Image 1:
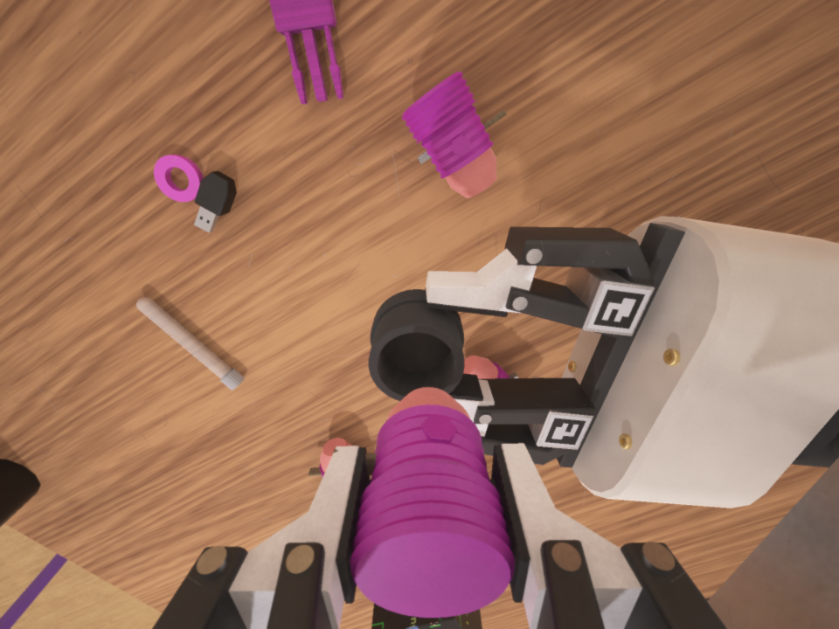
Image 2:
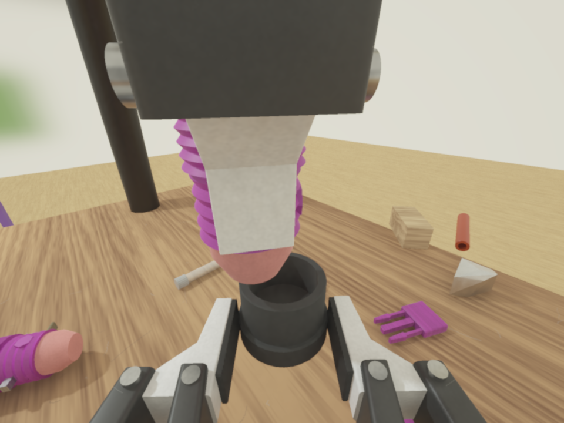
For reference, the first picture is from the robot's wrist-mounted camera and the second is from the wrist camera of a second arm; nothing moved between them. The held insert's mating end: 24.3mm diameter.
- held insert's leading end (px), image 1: x=428, y=408
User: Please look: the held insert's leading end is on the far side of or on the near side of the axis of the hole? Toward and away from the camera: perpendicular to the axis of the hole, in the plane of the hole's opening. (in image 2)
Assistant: near side
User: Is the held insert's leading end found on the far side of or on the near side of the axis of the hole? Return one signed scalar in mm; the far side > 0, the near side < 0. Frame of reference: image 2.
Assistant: -4
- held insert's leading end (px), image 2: x=254, y=265
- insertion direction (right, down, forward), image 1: [0.01, -0.44, 0.90]
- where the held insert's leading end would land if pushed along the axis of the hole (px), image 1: x=427, y=391
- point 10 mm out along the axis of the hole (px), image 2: x=282, y=251
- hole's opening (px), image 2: x=282, y=276
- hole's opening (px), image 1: x=416, y=366
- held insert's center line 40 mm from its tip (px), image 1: x=431, y=544
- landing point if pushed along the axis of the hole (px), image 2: x=255, y=286
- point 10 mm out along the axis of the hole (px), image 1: x=415, y=387
